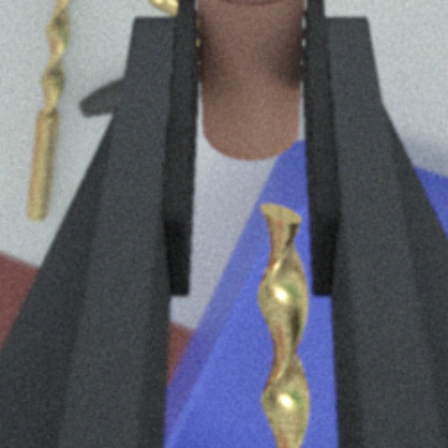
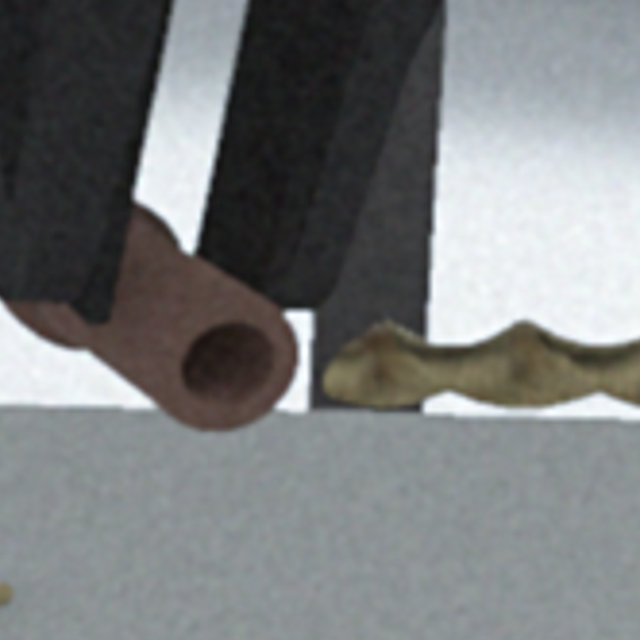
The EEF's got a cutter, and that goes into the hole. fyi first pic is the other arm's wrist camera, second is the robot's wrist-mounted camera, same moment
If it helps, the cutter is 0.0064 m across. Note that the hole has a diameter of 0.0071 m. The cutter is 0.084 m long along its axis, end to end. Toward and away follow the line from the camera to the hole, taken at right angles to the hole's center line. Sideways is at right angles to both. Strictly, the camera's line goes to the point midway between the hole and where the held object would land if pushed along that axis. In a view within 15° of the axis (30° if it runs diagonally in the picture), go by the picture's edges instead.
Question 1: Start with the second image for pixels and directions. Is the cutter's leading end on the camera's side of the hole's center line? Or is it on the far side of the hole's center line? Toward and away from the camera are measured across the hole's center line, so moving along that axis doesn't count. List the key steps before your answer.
The second image: leading end at (353, 363), hole at (229, 364)
The first image: leading end at (280, 213), hole at (250, 125)
Let g be the gap along the axis, d the offset away from the second image's camera, and s the offset downward in the second image
s ≈ -5.2 mm
In the second image it looks 6.5 mm out along the axis: 0.53 g + 0.85 d + 0.03 s = 6.5
In the first image it looks 10.5 mm out along the axis: 0.72 g - 0.36 d - 0.6 s = 10.5
Solving: g = 10.8 mm, d = 1.1 mm
So: Far side
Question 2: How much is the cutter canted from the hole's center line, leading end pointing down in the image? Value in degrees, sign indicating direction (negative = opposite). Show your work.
Leading end at (353, 363)
30 mm back along its center line: (621, 364)
If it were straight, that would be at (592, 514)
The difference has a component of 137.9 px up in the image
At about 15.67 px/mm, that's 137.9 / 15.67 = 8.8 mm
Its back end leans asin(8.8 / 30) = 17° that way, so its leading end points down in the image
So: 17
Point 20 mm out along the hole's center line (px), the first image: (250, 237)
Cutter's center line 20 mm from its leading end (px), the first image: (284, 350)
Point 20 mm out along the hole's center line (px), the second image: (362, 456)
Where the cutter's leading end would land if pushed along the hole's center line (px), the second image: (283, 318)
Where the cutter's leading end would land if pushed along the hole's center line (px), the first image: (282, 149)
